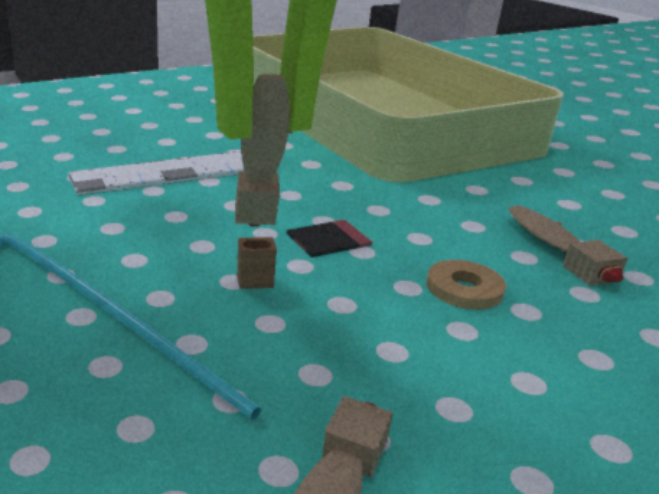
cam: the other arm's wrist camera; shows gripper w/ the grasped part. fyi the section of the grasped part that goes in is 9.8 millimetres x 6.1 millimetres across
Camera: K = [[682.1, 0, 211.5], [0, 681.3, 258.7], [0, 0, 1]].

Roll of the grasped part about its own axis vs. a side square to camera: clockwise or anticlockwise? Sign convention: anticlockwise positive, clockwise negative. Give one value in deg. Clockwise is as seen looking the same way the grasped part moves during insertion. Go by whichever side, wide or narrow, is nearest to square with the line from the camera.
6

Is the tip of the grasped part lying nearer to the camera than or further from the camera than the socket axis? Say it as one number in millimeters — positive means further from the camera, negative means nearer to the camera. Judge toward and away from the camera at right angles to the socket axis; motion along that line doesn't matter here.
-1

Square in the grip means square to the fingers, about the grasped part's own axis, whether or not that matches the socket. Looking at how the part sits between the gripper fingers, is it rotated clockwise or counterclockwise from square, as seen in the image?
Clockwise

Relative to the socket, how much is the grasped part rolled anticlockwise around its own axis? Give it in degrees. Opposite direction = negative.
-5

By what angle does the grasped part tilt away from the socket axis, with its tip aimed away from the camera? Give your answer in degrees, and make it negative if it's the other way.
18

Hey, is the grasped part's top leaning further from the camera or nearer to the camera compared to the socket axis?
Nearer

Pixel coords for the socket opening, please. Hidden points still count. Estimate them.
(257, 243)

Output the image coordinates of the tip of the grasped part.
(254, 224)

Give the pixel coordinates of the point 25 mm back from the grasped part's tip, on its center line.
(259, 177)

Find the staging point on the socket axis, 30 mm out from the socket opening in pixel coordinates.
(261, 175)

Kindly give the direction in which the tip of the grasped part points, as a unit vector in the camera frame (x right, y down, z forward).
[-0.04, 0.67, 0.75]

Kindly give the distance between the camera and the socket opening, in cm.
27.6 cm

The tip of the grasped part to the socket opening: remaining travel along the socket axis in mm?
9 mm

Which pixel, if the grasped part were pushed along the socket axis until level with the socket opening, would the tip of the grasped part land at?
(252, 244)

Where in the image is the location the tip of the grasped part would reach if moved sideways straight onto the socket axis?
(258, 223)
